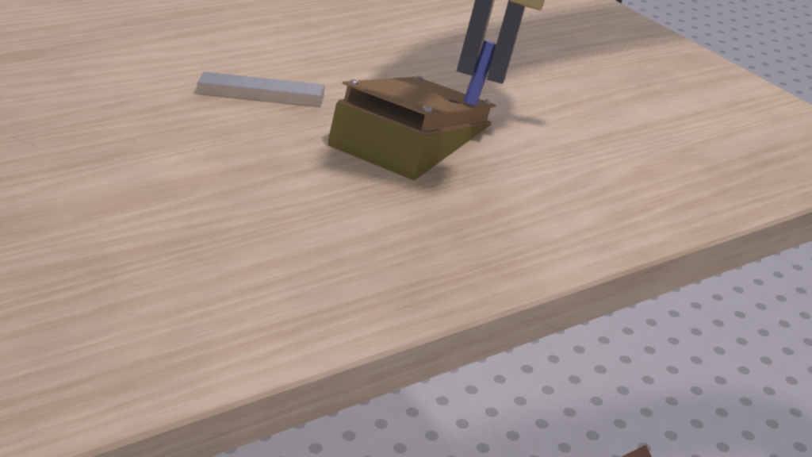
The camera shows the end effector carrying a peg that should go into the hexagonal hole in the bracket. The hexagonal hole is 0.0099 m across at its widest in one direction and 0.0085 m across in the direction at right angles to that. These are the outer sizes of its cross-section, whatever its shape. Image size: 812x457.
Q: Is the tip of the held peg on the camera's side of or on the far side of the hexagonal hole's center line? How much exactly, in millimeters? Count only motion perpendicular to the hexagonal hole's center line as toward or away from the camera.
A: Hard to tell from this view: probably between 9 mm to the camera's side and 6 mm to the far side. I'd look again from closer, or from another side.
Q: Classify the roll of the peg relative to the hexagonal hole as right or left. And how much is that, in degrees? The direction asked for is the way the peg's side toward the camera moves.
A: Unclear from this view: somewhere between 8° right and 41° right. A closer look or another angle would help.
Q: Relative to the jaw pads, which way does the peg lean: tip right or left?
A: left
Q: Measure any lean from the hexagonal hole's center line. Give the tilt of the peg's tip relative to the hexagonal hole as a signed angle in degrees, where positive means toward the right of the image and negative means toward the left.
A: -4°
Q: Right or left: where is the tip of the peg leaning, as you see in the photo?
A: left
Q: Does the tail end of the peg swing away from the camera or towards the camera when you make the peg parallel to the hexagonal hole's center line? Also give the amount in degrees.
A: towards, 2°
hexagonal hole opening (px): (454, 101)
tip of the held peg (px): (469, 103)
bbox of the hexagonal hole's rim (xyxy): [447, 99, 460, 103]
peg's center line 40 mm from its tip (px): (489, 46)
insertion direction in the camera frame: [-0.24, 0.92, 0.32]
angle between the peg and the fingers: 4°
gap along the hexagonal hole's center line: 2 mm
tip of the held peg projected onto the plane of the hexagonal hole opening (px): (469, 106)
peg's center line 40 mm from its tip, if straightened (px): (485, 45)
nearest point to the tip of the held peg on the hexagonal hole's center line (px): (454, 98)
